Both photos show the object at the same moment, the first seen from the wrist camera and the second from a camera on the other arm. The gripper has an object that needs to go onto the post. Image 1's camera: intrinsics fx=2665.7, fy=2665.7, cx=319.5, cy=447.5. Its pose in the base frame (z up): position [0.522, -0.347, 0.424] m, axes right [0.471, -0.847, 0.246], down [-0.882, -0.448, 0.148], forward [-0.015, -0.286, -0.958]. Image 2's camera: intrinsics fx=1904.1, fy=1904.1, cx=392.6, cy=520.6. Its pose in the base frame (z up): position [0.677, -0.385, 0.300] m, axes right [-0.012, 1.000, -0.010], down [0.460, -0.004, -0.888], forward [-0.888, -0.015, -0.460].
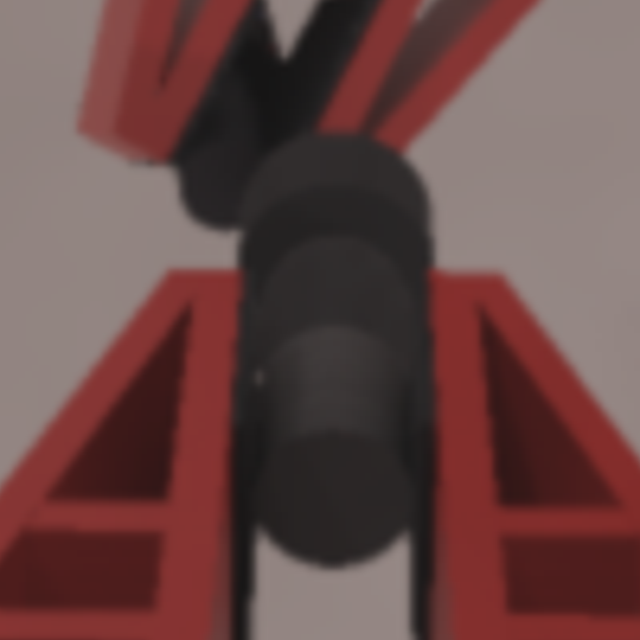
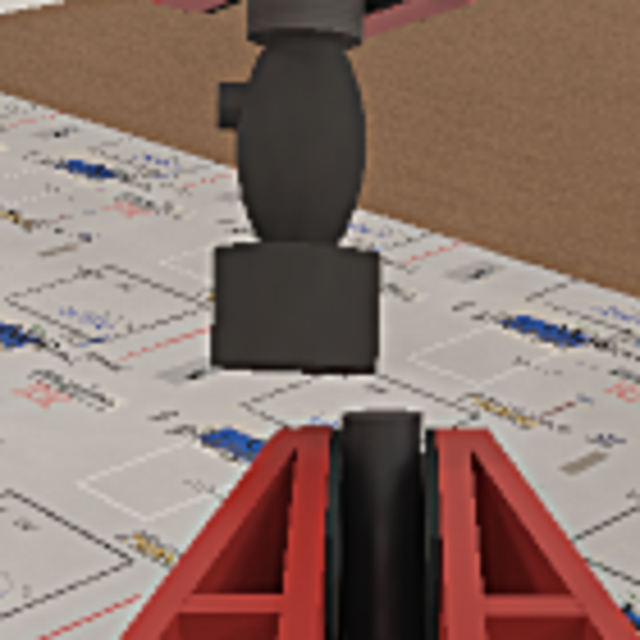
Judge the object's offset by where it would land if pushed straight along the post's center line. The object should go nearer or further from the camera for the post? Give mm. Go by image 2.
Further, 2.7 mm.
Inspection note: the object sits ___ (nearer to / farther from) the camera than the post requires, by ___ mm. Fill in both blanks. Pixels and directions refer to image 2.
Nearer to, 2.7 mm
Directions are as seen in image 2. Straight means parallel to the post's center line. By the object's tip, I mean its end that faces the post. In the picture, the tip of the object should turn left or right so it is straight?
right
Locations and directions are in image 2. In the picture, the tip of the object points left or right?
left
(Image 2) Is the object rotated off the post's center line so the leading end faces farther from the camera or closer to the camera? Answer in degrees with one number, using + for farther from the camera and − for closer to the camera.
-7
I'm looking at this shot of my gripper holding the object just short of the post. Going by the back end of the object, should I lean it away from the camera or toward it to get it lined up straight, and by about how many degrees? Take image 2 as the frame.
Toward the camera, 7°
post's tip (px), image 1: [226, 186]
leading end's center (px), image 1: [336, 217]
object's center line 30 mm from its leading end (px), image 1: [334, 419]
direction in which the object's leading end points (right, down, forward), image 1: [0.01, -0.49, 0.87]
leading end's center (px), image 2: [294, 370]
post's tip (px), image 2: [382, 414]
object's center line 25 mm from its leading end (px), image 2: [304, 60]
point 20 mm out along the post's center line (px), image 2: [380, 169]
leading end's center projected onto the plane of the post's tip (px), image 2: [294, 418]
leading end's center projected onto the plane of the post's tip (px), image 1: [331, 199]
